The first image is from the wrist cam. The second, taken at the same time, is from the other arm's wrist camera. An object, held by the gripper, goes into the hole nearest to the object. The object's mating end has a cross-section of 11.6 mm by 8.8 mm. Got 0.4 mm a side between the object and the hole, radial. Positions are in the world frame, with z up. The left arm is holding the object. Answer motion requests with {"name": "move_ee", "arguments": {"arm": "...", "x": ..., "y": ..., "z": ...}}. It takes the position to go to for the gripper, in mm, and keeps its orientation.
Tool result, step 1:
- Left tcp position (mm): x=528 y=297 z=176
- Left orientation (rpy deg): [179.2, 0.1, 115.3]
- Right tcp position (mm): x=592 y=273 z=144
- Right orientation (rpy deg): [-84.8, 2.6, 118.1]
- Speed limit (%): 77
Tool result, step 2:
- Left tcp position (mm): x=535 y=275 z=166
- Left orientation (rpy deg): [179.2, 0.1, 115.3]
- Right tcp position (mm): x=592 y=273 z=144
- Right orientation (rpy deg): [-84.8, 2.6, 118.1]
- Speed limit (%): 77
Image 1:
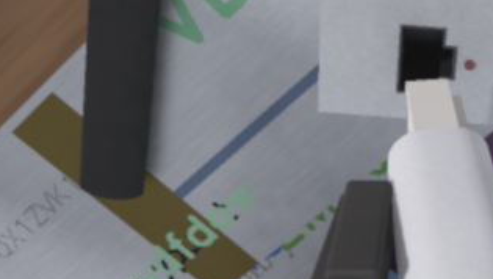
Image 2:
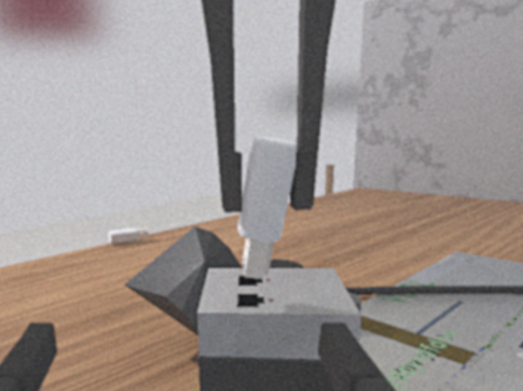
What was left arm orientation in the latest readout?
[179.2, 0.1, 115.3]
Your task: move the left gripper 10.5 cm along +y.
{"name": "move_ee", "arguments": {"arm": "left", "x": 535, "y": 380, "z": 166}}
